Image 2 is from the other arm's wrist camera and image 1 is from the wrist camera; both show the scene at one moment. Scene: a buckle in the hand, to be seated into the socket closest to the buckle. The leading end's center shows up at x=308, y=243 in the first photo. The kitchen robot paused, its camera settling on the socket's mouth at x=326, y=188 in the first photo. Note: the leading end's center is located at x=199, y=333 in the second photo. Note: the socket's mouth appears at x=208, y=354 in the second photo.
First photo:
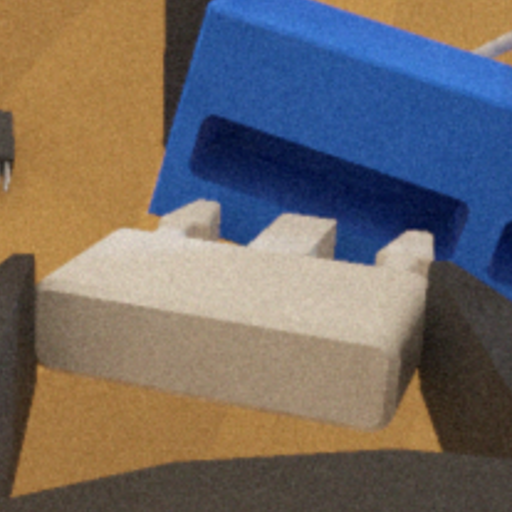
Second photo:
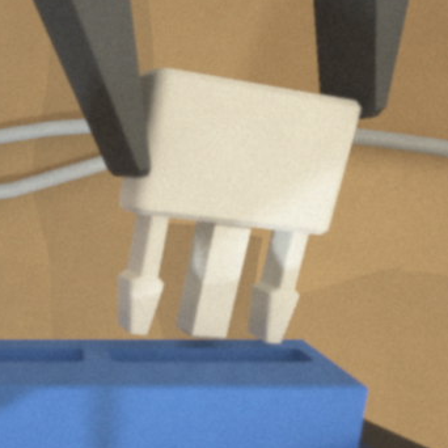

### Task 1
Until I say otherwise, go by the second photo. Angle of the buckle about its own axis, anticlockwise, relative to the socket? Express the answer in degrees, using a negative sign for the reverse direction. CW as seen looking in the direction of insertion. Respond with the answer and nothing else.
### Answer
14
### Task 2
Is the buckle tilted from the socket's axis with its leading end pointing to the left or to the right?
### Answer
Left
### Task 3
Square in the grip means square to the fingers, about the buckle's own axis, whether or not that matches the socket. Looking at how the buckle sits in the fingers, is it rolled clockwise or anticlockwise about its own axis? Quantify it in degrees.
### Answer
Clockwise, 2 degrees
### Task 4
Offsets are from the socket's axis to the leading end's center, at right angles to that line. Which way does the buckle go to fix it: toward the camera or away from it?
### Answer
Toward the camera, 7 mm.
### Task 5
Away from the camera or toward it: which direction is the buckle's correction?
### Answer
Toward the camera.
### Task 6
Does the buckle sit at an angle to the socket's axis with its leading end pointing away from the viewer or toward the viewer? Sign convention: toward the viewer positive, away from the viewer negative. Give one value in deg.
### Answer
2
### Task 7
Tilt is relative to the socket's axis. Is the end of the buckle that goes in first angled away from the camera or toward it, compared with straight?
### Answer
toward
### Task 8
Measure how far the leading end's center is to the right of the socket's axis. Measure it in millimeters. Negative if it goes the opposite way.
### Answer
-2
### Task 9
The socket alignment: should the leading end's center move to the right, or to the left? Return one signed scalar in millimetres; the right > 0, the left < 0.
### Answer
2
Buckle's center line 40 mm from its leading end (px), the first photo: x=217, y=341
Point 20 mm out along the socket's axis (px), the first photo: x=307, y=232
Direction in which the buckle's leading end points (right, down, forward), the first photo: [0.34, -0.30, 0.89]
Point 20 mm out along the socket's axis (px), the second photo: x=218, y=247
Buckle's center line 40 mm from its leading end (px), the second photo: x=246, y=116
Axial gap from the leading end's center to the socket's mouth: 2 mm
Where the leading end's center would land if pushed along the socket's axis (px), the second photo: x=198, y=344
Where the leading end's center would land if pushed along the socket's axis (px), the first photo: x=310, y=239
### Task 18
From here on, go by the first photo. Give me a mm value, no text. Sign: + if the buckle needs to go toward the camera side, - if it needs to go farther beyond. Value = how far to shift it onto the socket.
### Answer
7
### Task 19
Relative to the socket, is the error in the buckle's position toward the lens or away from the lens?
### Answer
Away from the lens
